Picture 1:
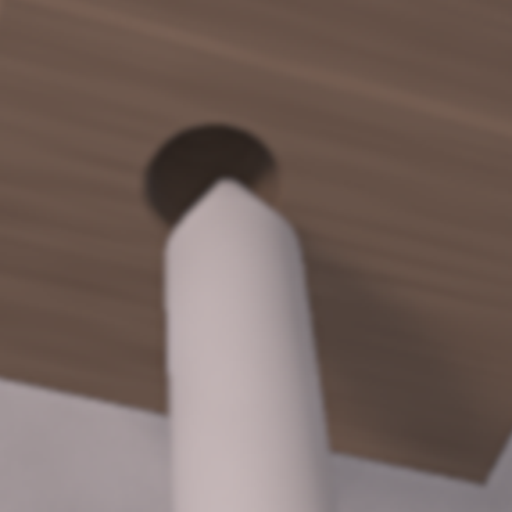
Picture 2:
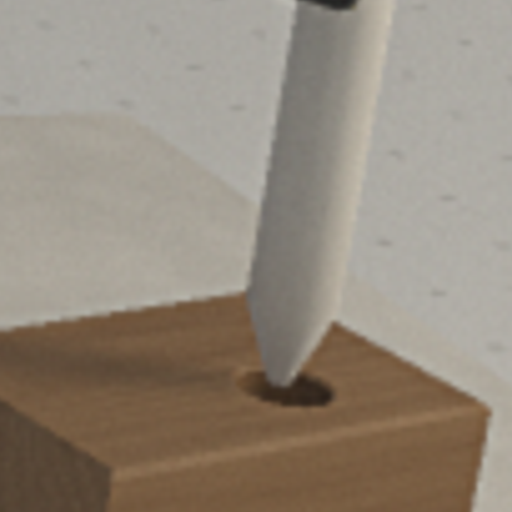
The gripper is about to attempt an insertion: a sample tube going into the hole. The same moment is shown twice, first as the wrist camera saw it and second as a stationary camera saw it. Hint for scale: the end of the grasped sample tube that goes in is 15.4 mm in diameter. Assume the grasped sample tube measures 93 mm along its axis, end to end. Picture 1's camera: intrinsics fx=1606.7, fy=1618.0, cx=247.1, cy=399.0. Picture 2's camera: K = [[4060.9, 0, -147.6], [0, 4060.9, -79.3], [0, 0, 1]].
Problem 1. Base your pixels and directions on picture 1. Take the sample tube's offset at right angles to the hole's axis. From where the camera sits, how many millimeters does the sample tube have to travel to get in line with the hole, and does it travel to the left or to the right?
2 mm, to the left
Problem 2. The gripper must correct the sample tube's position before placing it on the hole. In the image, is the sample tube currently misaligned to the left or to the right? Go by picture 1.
To the right
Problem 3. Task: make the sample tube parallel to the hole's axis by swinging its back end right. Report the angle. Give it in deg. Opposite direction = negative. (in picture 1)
0
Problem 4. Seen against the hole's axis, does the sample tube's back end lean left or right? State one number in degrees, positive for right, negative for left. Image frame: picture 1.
0
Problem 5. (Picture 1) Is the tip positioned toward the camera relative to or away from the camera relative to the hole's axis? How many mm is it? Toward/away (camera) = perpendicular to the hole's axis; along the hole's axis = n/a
Away, 1 mm
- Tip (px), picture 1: [227, 195]
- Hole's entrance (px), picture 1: [213, 187]
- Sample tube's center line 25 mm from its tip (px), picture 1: [238, 316]
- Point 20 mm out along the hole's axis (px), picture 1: [220, 281]
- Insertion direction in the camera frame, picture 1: [-0.06, -0.62, 0.78]
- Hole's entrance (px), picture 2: [284, 386]
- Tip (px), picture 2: [278, 380]
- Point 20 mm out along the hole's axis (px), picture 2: [304, 273]
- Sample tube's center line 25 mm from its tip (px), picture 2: [303, 239]
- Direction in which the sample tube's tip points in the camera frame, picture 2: [-0.13, 0.95, 0.27]
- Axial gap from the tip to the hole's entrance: 1 mm
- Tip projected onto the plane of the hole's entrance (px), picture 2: [277, 387]
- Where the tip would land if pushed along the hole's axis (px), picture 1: [227, 189]
